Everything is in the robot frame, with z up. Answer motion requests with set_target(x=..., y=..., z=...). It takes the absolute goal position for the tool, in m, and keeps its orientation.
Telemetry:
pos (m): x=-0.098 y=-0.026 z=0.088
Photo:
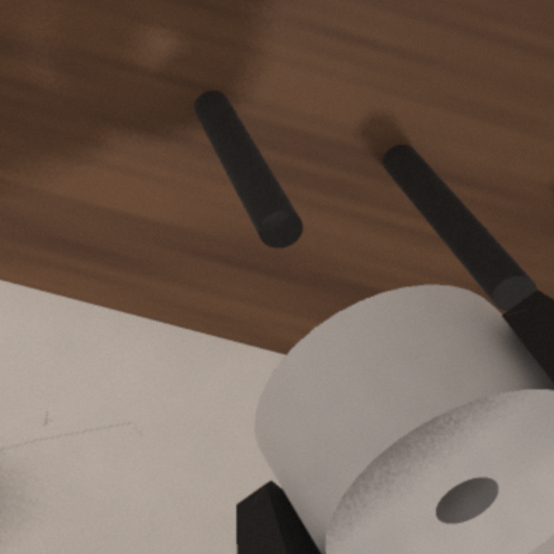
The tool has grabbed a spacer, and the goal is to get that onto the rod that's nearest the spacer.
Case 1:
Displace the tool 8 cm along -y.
set_target(x=-0.098, y=-0.106, z=0.088)
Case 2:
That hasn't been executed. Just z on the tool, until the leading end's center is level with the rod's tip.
set_target(x=-0.098, y=-0.026, z=0.054)
